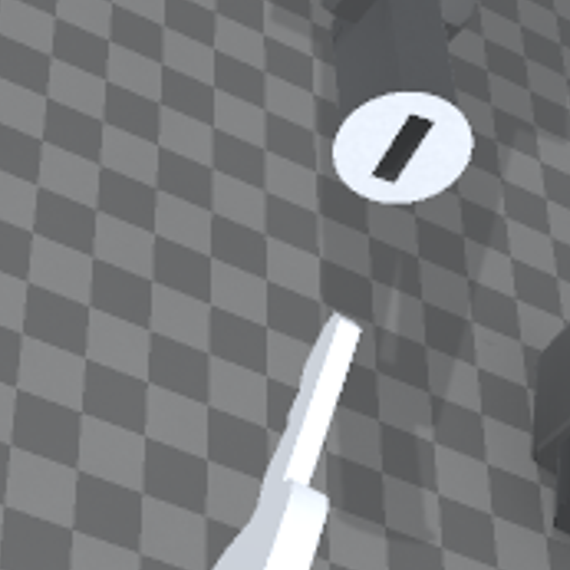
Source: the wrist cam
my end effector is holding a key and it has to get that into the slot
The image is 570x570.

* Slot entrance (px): [402, 148]
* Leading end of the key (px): [339, 324]
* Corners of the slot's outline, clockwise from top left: [410, 112], [435, 121], [394, 183], [370, 175]
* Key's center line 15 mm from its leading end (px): [294, 452]
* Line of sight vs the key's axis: 47 degrees
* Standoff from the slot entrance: 30 mm
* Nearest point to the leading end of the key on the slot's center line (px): [431, 357]
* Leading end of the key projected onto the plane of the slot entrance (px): [321, 117]
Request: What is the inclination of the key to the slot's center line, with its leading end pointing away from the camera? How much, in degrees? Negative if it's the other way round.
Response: -1
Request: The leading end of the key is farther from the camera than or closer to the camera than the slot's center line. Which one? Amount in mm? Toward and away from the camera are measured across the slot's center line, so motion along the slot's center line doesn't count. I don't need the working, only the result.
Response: 5 mm closer
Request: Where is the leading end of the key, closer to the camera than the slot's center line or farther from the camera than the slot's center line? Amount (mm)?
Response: 5 mm closer
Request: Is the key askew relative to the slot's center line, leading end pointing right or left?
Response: Right
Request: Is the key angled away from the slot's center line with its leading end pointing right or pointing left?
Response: Right
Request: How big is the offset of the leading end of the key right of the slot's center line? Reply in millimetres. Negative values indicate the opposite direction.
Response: -7
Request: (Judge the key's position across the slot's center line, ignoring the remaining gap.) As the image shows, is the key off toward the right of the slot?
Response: No
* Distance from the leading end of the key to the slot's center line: 9 mm
